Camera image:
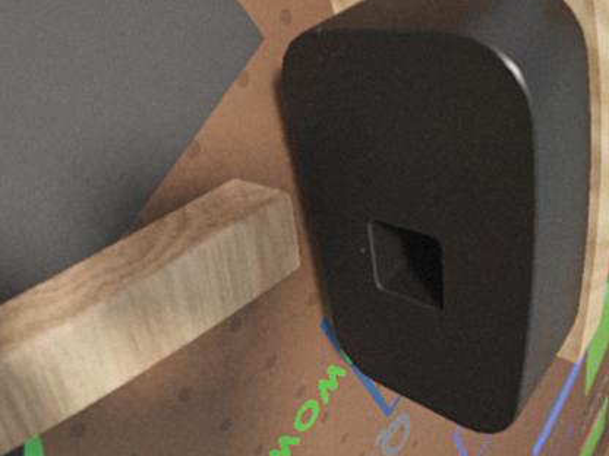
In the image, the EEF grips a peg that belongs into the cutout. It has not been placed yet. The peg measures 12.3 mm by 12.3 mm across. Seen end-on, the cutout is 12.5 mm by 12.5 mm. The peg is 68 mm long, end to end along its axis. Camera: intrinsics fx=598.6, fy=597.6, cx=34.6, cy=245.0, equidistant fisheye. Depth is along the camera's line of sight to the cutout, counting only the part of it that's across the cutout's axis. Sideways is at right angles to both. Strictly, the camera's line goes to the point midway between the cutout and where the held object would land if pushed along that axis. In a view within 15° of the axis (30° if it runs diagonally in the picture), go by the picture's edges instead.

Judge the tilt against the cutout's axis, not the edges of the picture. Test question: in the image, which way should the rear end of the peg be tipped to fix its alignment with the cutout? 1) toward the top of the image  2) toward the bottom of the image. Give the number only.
2

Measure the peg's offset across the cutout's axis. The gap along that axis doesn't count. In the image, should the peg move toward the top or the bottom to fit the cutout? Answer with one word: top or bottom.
bottom

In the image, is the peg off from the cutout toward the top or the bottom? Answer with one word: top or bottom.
top

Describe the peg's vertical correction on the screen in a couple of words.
Move it down

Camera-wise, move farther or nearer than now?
Nearer

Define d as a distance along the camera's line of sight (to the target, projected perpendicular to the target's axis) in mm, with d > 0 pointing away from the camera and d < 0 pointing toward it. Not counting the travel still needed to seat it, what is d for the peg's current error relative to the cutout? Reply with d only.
4.4

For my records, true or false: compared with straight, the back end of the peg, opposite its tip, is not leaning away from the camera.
True

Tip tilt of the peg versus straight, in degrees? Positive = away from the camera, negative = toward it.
+3.2°
